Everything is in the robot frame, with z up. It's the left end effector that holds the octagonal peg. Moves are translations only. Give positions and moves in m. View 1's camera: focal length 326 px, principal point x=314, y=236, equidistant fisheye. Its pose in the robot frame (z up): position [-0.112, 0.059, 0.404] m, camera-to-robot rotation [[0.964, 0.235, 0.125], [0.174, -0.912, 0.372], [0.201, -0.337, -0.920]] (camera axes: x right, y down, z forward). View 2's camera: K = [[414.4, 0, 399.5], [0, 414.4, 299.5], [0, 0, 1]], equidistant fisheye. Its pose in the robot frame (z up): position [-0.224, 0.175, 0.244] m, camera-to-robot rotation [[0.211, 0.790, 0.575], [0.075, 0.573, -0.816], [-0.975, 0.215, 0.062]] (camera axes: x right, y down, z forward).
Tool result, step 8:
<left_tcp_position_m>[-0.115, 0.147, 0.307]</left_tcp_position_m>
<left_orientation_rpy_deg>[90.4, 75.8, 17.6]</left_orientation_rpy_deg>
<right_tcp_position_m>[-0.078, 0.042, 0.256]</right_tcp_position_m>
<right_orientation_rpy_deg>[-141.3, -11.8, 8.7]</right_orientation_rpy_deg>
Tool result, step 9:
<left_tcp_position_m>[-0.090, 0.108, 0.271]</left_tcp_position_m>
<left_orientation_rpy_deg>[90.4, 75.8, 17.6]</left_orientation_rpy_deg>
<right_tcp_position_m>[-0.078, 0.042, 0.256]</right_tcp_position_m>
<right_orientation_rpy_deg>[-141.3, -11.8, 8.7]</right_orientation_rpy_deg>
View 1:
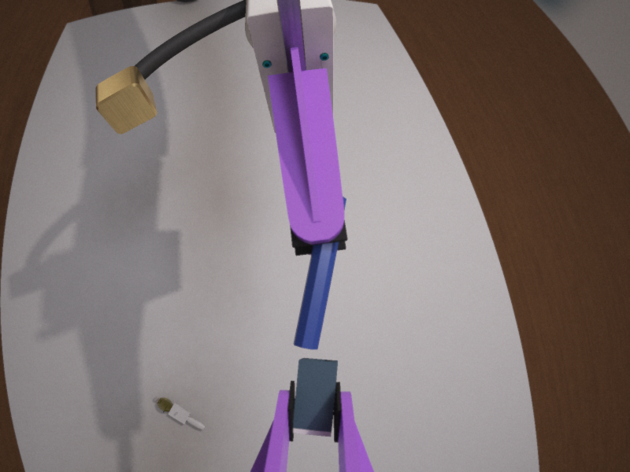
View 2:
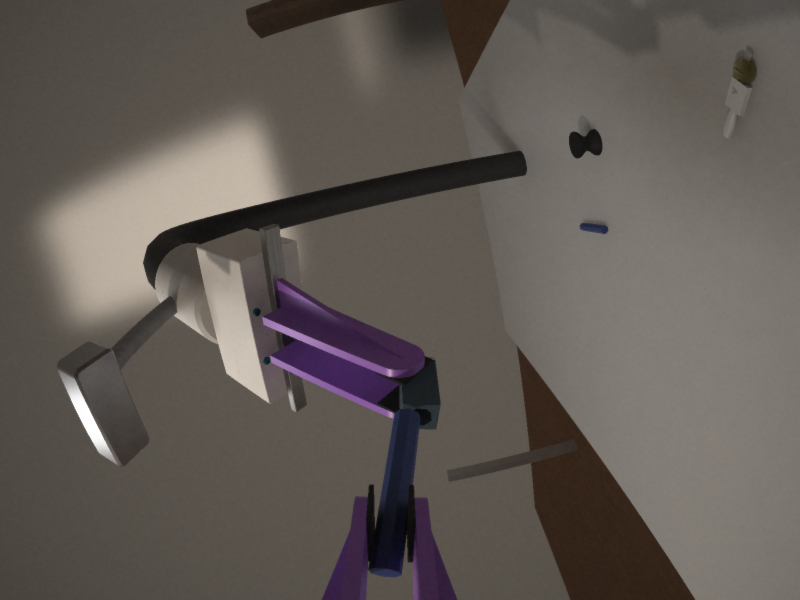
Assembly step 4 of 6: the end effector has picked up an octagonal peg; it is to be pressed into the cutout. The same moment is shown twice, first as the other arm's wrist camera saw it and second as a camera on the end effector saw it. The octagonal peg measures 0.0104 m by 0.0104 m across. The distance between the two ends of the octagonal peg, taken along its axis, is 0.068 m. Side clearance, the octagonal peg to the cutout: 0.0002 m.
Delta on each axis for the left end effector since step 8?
[0.025, -0.039, -0.036]
